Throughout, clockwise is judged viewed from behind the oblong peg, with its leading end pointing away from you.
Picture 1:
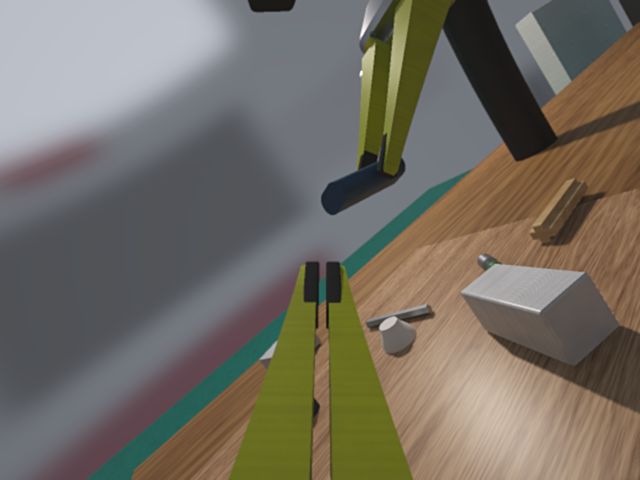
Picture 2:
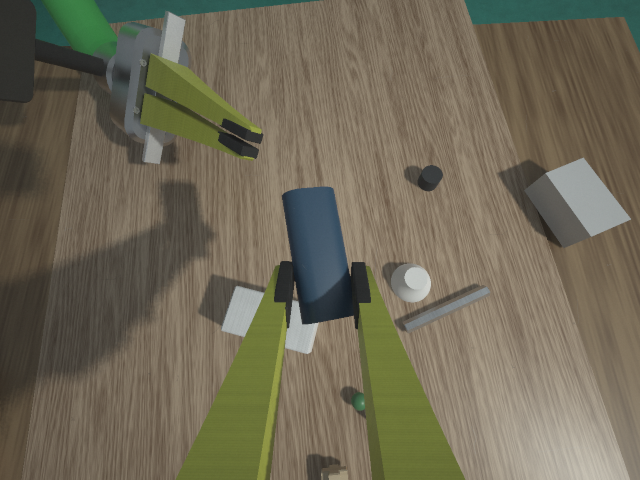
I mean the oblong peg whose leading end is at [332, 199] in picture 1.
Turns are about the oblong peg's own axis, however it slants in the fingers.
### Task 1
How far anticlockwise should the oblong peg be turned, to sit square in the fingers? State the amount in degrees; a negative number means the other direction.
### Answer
+14
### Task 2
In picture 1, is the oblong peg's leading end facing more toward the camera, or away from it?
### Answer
Toward
